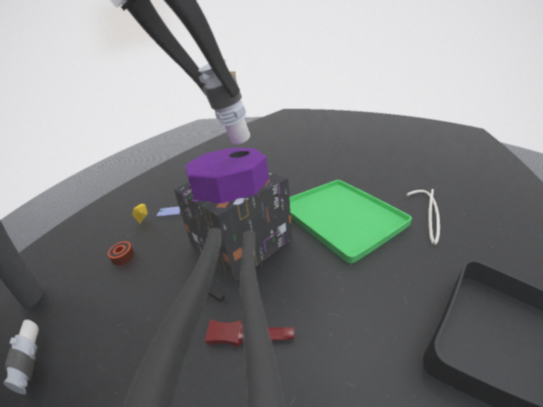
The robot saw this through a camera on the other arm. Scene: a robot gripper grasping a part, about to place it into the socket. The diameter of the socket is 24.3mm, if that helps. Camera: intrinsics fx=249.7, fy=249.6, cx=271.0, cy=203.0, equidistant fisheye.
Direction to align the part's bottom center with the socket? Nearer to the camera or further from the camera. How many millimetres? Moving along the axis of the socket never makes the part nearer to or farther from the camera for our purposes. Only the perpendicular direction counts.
Unclear from this view: somewhere between 2.0 mm further and 18.0 mm further. A closer look or another angle would help.
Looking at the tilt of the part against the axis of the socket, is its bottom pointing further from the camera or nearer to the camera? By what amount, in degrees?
17° further
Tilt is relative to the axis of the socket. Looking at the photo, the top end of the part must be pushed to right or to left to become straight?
right
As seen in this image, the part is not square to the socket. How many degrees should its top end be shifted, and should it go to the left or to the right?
12 degrees, to the right
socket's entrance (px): [239, 154]
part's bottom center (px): [240, 138]
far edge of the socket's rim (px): [239, 151]
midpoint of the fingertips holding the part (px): [222, 94]
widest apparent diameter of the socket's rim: 21 px
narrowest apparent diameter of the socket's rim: 6 px
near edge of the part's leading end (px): [242, 143]
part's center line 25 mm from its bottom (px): [233, 119]
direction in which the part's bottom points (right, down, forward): [0.24, 0.64, 0.73]
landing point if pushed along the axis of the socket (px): [243, 155]
